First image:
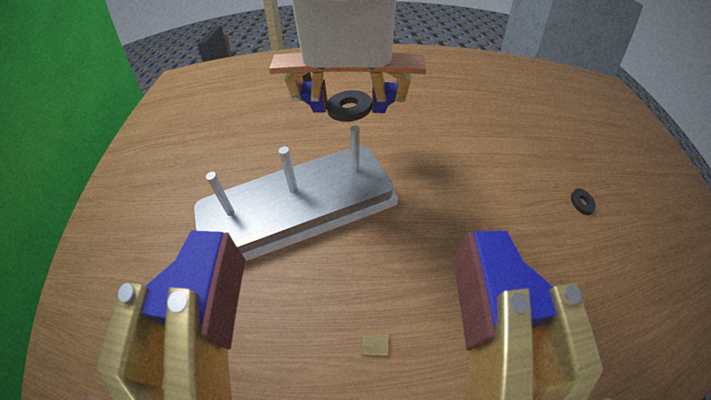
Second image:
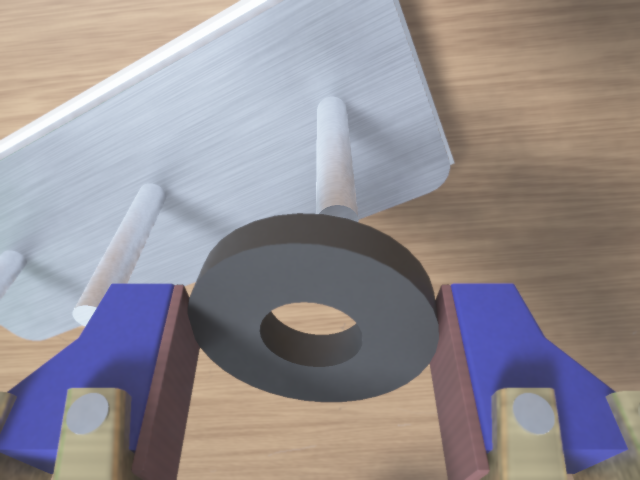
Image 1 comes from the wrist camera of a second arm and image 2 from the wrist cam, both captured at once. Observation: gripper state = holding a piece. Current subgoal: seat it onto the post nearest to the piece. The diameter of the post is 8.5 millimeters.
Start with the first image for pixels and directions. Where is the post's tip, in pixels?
(354, 128)

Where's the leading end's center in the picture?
(349, 108)

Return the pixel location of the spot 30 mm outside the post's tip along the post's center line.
(354, 99)

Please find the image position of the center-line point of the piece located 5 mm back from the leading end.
(348, 103)

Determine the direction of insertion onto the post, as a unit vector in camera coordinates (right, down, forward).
[0.01, 0.60, 0.80]

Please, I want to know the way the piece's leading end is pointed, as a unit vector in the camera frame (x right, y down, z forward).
[0.11, 0.59, 0.80]

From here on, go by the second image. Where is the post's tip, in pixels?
(337, 222)

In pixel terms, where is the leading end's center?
(315, 304)

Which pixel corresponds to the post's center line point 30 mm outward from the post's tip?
(343, 349)

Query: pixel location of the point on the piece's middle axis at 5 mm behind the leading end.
(311, 329)

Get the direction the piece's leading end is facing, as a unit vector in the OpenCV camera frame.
[0.10, -0.65, 0.75]

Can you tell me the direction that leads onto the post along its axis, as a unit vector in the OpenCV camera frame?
[0.00, -0.65, 0.76]

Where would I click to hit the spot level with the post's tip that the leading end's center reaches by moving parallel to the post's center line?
(316, 222)

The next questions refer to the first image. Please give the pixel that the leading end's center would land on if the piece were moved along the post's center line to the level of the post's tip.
(350, 128)

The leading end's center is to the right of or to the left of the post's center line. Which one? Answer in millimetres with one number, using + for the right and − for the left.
-4.1

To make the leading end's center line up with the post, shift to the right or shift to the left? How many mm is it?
4.1 mm right

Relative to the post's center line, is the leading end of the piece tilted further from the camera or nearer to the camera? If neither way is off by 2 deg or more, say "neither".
neither
